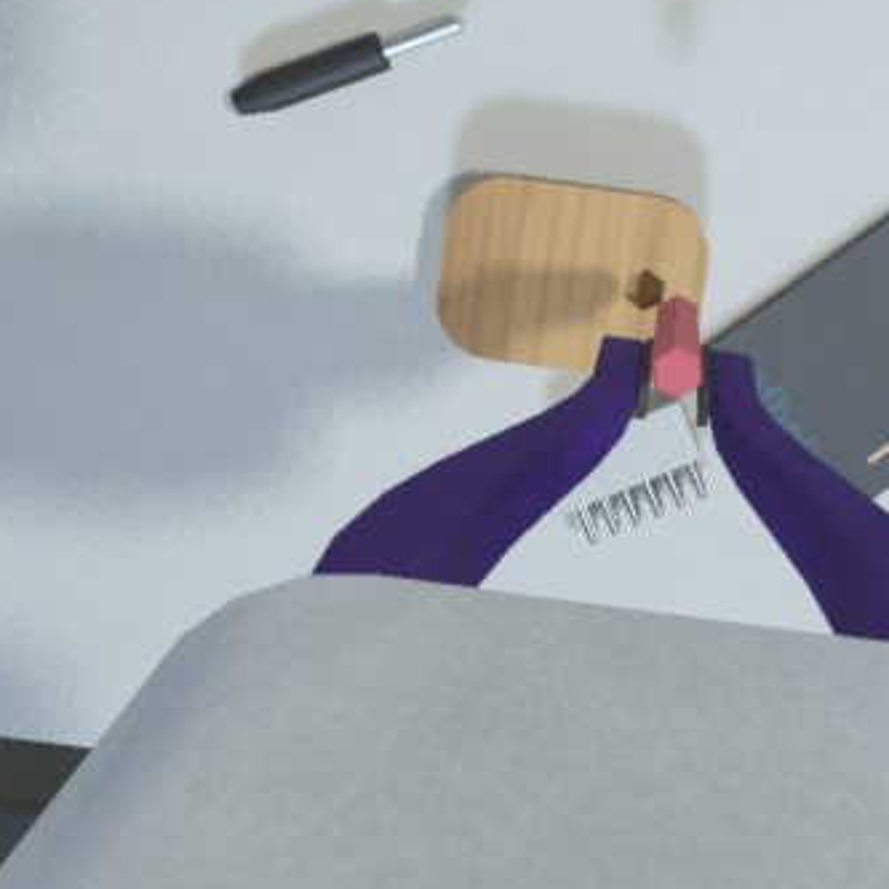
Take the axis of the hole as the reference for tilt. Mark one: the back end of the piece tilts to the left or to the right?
left
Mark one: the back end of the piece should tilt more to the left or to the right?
right
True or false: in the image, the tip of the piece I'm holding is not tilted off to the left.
True
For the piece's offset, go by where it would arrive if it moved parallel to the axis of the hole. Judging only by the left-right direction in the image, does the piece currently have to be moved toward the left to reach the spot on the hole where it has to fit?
Yes
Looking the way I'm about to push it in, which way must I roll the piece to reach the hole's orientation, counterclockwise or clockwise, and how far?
Clockwise, 10°.
